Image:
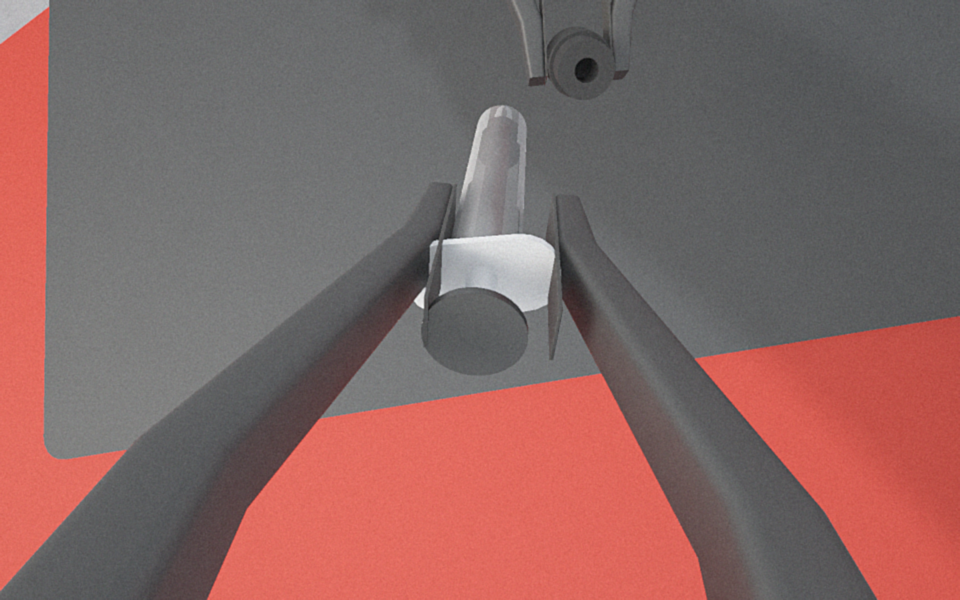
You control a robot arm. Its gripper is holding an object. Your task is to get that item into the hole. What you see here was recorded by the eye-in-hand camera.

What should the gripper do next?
Swing the object's rear end 5° to the right and 7° toward the top of the picture, pivoting on its leading end. Shift the object 22.8 mm to the right and 11.6 mm toward the top of the picture. Then slide it straight in.
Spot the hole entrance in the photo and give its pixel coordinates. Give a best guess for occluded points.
[586, 70]
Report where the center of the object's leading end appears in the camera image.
[503, 113]
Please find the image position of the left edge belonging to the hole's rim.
[574, 70]
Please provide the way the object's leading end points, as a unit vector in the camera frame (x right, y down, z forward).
[0.08, -0.59, 0.80]
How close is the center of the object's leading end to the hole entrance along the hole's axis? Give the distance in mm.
Can't tell exactly from nearly end-on: about 0 to 4 mm. A look from the side would help.
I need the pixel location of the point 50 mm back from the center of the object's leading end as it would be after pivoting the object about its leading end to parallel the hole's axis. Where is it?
[513, 163]
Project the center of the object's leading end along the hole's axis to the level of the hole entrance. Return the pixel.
[503, 113]
